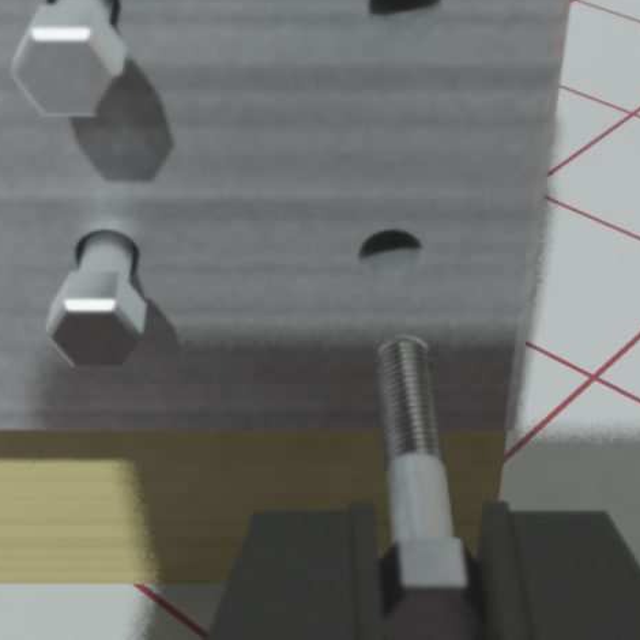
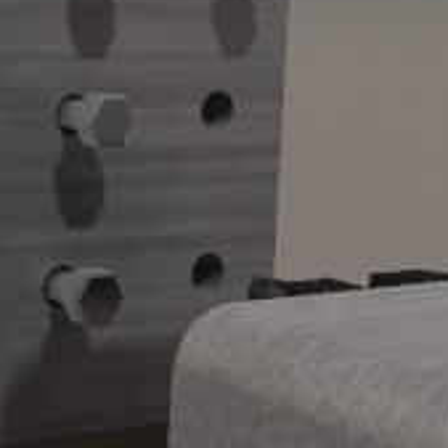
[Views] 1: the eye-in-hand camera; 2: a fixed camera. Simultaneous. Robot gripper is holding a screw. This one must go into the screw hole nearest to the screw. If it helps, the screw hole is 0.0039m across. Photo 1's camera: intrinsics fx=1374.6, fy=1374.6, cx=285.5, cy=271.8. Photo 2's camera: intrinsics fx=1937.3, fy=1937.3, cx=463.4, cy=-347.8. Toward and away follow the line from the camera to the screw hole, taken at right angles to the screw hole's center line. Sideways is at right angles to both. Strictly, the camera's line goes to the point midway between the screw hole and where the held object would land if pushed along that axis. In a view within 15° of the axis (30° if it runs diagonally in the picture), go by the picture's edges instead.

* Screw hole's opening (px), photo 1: (391,256)
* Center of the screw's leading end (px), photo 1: (403,355)
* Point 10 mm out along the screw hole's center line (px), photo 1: (402,364)
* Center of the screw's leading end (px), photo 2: (258,289)
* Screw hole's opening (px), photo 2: (207,272)
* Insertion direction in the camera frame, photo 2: [-0.65, 0.09, 0.75]
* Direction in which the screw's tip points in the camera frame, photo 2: [-0.65, 0.09, 0.75]
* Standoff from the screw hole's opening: 8.9 mm
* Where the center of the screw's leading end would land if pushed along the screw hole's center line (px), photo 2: (208,275)
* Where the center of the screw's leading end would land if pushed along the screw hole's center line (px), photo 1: (393,260)
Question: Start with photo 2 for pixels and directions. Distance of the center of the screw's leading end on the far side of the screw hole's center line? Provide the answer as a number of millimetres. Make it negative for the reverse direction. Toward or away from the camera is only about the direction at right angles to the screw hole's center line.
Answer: +0.2
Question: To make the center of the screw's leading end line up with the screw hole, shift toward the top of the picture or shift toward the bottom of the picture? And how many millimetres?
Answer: 0.2 mm up
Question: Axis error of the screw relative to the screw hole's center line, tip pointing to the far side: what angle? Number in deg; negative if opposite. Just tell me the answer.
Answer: 0
